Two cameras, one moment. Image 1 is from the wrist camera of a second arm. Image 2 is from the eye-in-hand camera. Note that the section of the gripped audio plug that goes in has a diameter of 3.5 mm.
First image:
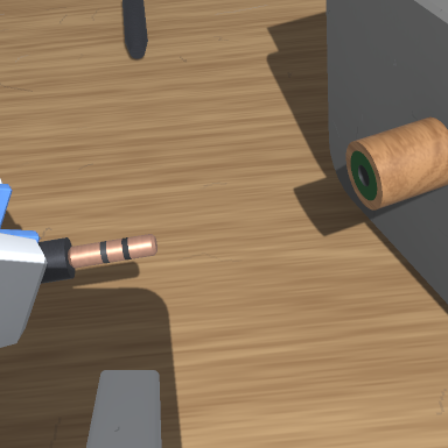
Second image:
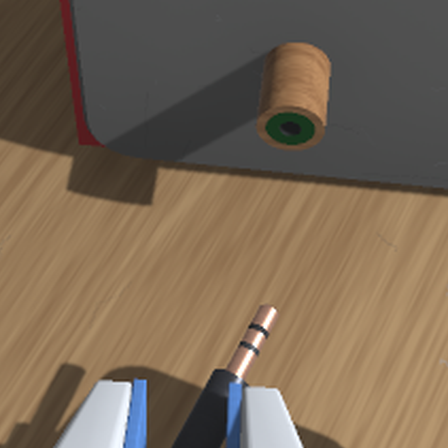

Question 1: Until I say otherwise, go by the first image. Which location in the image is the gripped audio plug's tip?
(156, 244)

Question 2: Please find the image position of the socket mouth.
(363, 175)

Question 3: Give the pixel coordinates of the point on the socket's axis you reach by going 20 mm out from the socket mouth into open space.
(257, 211)

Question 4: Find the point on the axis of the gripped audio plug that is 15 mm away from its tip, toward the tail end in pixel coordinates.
(63, 258)

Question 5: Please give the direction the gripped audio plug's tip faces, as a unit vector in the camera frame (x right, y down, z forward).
[0.99, -0.16, -0.05]

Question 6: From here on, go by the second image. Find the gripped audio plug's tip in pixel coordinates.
(270, 308)

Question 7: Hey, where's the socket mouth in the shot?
(290, 128)

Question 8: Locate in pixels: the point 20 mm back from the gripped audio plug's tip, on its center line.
(214, 412)

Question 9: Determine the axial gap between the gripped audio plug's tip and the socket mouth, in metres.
0.038 m

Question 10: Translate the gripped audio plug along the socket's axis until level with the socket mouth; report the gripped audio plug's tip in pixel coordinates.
(289, 128)

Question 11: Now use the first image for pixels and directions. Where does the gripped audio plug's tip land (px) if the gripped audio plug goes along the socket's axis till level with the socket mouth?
(363, 175)

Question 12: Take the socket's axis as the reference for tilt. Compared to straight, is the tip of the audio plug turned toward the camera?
Yes

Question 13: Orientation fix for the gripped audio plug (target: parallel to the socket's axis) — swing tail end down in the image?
yes

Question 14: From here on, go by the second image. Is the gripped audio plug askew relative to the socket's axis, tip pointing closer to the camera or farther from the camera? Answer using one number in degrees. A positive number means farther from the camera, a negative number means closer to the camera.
-6

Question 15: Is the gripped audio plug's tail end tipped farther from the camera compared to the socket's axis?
yes
